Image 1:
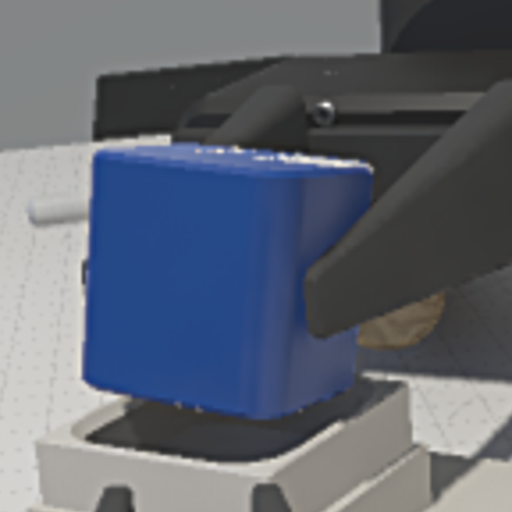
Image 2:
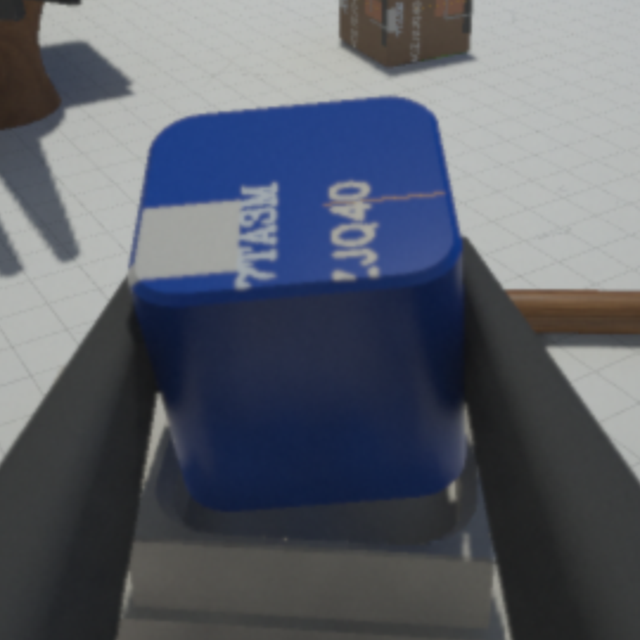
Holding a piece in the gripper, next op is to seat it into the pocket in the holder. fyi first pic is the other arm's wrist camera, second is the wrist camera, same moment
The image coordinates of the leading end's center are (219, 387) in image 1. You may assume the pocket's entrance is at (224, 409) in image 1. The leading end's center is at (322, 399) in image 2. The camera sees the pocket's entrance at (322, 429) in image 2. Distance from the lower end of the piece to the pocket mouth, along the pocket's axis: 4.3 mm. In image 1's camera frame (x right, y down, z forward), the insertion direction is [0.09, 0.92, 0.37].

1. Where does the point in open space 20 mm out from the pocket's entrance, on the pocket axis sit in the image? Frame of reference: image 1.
(213, 291)
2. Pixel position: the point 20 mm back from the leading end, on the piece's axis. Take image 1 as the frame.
(228, 264)
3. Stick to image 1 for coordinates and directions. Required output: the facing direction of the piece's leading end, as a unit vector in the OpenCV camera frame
[-0.07, 0.96, 0.27]
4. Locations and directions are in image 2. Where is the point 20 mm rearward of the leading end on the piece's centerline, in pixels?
(307, 292)
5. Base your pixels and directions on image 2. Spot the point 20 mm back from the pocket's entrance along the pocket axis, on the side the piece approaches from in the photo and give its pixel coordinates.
(321, 308)
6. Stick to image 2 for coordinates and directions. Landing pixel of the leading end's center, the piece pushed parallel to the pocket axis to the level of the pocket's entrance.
(322, 424)
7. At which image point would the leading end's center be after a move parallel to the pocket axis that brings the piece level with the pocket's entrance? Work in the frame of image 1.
(221, 411)
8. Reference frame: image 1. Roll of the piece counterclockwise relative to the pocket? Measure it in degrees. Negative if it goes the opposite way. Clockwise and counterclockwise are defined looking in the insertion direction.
5.8
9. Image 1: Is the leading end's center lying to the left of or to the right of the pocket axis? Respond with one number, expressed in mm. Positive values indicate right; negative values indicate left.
-1
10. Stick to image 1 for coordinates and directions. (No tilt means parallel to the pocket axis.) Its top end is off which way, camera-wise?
Away from the camera.
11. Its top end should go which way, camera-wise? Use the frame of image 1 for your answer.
Toward the camera.
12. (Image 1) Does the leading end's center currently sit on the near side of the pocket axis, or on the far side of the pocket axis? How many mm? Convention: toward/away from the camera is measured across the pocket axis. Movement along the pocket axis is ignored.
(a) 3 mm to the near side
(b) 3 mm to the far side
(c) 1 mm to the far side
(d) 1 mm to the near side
d
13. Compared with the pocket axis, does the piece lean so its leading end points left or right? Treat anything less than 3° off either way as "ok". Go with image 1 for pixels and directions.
Left
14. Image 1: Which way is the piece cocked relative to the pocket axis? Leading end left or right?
Left
